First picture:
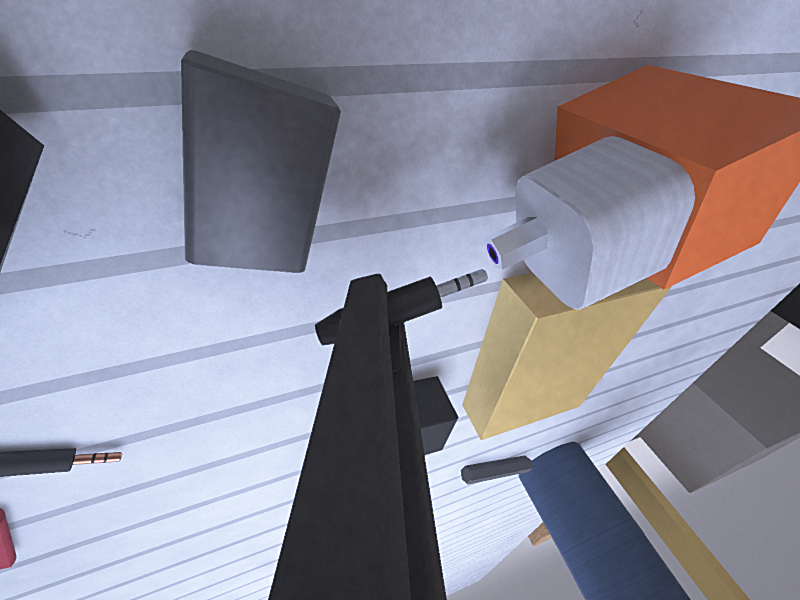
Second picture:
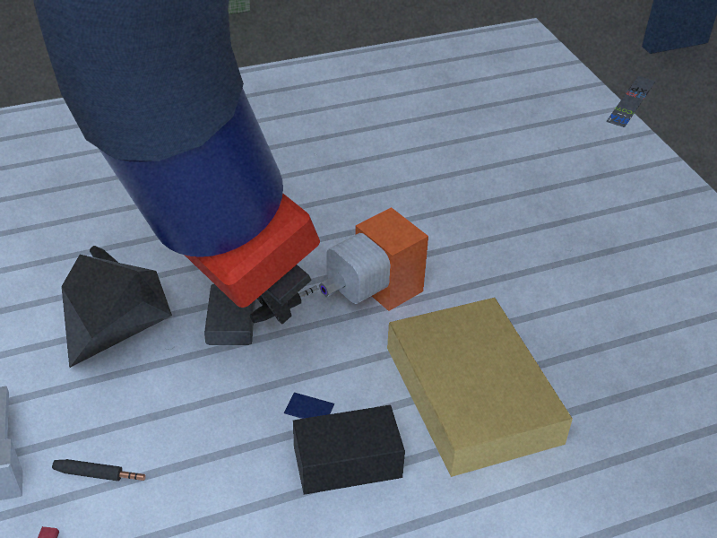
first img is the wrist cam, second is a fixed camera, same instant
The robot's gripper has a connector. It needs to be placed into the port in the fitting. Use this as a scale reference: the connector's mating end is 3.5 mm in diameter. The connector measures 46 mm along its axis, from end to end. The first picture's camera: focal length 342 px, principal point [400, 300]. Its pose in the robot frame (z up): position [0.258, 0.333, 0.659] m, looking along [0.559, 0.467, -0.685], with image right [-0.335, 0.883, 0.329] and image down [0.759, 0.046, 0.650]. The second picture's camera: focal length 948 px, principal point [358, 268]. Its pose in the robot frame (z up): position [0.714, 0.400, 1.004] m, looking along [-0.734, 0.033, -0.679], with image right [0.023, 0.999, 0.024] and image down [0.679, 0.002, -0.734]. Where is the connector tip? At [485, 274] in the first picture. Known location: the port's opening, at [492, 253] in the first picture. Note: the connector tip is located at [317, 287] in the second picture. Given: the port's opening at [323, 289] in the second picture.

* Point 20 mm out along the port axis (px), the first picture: [426, 285]
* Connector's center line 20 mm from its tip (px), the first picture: [414, 300]
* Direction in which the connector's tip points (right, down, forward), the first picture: [0.94, -0.34, 0.06]
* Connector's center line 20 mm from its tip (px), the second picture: [289, 301]
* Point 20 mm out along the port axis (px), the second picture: [297, 303]
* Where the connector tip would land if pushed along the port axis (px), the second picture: [324, 284]
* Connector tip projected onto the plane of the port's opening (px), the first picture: [503, 266]

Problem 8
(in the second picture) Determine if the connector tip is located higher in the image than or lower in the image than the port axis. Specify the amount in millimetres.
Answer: 3.1 mm higher

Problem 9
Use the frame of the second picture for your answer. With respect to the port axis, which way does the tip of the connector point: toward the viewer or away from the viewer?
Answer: Toward

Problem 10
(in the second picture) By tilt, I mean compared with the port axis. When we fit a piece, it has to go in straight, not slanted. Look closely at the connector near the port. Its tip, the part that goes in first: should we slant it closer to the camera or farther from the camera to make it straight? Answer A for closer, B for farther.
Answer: B

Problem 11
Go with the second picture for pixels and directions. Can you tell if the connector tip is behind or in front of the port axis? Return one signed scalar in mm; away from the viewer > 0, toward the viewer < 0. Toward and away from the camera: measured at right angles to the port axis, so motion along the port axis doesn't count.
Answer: -4.3

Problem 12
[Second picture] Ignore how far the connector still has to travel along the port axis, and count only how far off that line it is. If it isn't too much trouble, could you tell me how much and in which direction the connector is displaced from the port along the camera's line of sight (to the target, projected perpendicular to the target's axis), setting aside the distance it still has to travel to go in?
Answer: 4.3 mm toward the camera

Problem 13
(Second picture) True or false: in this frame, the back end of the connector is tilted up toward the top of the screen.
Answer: True

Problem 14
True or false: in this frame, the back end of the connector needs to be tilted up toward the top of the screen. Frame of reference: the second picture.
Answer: False

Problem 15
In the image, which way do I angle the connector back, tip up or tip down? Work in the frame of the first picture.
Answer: Tip up

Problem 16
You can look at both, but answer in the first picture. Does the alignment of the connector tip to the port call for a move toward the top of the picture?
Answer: Yes

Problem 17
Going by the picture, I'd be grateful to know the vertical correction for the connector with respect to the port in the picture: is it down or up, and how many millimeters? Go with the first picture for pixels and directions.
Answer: Up, 4.2 mm
